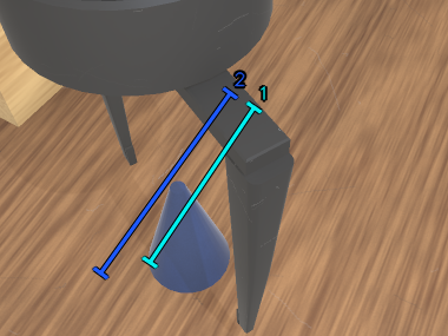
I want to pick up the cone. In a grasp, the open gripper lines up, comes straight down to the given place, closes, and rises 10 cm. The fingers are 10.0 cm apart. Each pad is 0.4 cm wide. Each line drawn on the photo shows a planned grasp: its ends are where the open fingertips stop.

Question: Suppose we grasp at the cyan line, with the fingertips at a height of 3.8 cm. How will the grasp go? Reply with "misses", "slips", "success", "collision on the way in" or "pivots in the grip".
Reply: success
